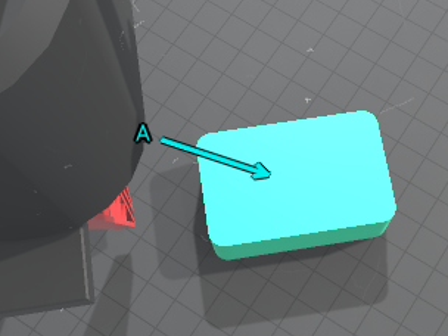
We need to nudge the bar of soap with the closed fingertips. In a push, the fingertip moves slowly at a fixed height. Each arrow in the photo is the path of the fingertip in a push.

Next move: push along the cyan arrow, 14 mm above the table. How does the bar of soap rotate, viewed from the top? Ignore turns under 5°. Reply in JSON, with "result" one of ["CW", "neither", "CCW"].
{"result": "neither"}
